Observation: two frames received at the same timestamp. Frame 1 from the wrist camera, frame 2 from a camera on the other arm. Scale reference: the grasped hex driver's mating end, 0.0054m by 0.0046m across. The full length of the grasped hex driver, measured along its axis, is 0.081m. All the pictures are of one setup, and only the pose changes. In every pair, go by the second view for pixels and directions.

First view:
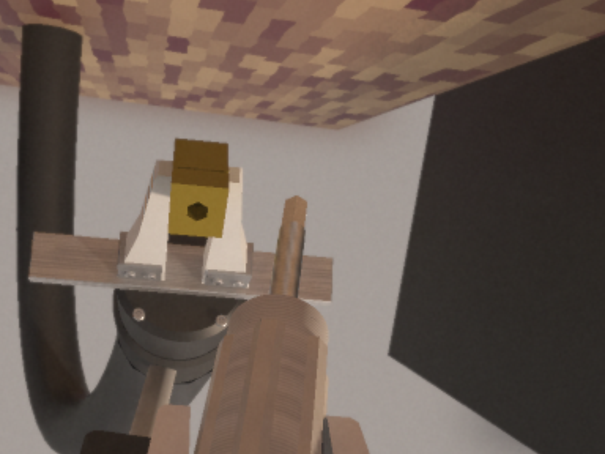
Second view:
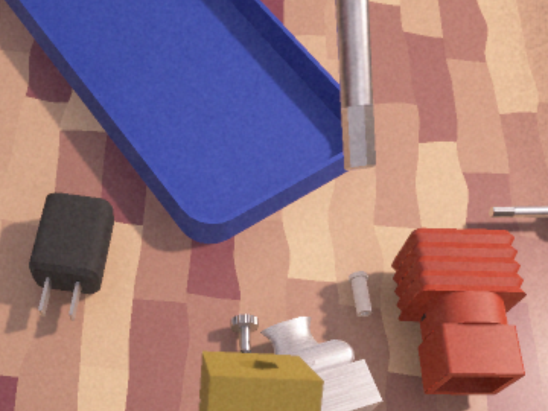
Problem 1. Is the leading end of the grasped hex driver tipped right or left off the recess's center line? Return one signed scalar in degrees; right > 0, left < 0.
9
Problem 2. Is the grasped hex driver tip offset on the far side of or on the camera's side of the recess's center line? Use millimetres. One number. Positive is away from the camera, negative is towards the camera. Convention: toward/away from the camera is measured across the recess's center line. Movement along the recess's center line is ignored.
28.6

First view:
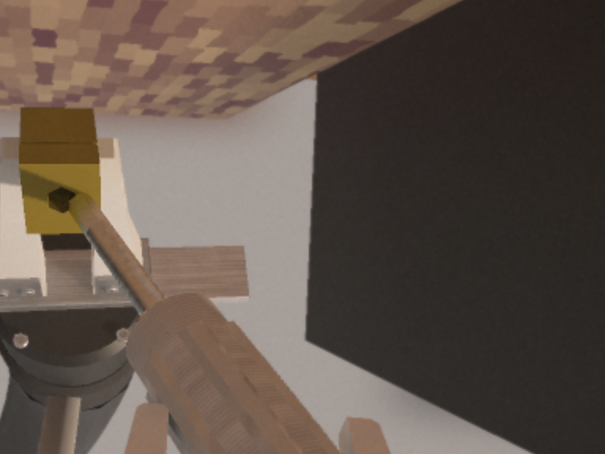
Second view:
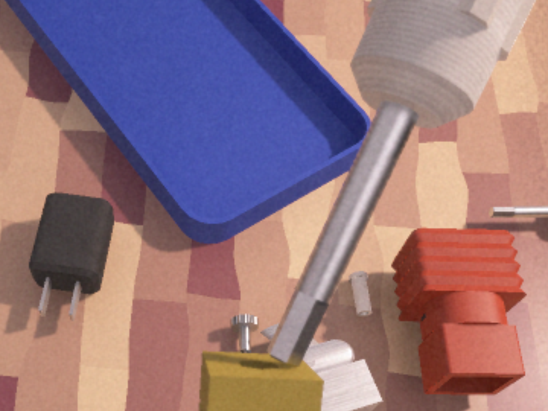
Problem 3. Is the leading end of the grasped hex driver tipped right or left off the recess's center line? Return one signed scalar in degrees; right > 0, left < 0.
-20

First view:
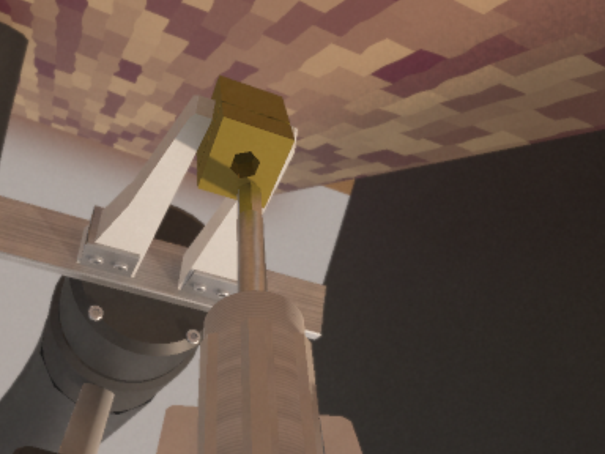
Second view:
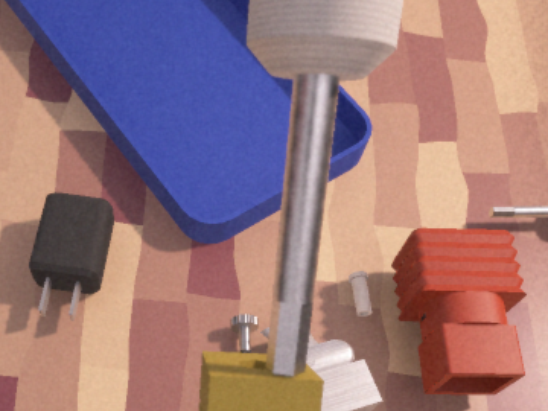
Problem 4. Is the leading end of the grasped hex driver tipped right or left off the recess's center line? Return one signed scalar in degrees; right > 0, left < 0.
-1
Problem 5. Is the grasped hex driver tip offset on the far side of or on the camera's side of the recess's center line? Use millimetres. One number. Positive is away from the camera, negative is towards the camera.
-4.6

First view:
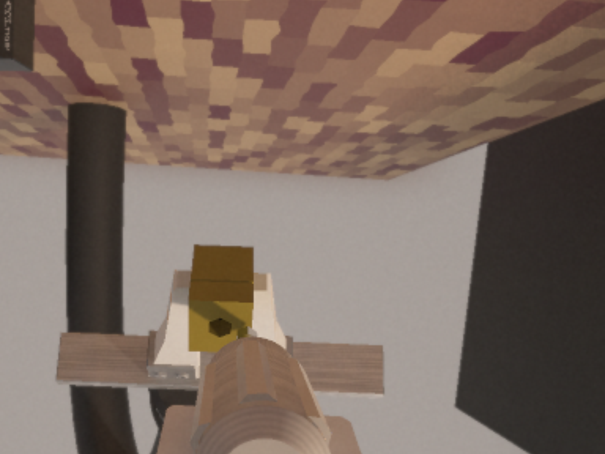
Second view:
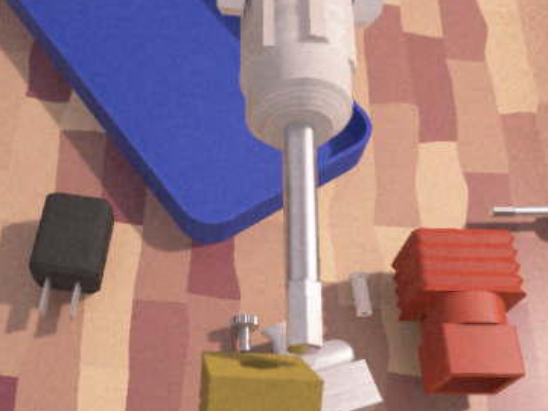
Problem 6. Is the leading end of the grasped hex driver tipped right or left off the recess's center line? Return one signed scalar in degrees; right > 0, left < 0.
6
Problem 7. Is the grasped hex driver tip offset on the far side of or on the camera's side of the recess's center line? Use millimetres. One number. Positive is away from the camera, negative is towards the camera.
1.0
